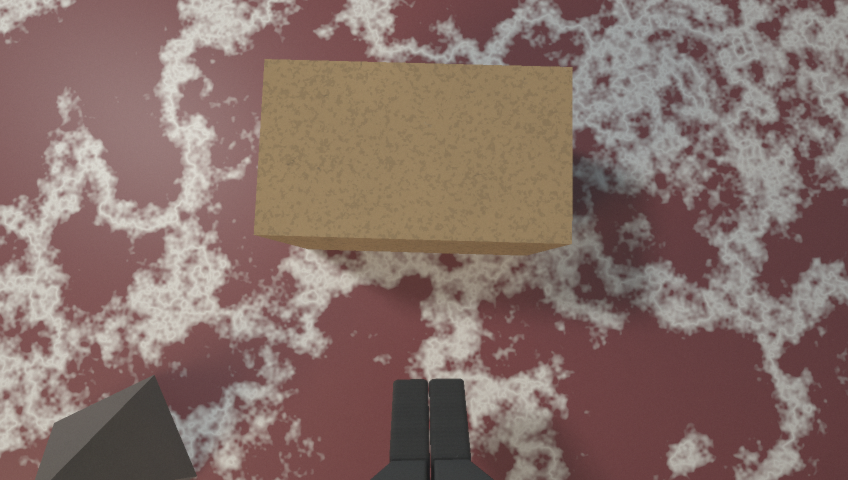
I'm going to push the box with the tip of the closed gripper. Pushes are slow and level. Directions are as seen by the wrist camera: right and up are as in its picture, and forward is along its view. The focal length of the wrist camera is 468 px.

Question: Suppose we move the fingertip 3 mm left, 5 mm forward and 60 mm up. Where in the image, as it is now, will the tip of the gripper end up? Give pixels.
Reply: (418, 202)

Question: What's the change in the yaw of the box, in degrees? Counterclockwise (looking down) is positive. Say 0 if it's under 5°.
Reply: 0

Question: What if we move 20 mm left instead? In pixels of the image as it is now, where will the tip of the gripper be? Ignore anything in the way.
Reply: (362, 405)

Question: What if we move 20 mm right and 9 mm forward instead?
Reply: (491, 396)
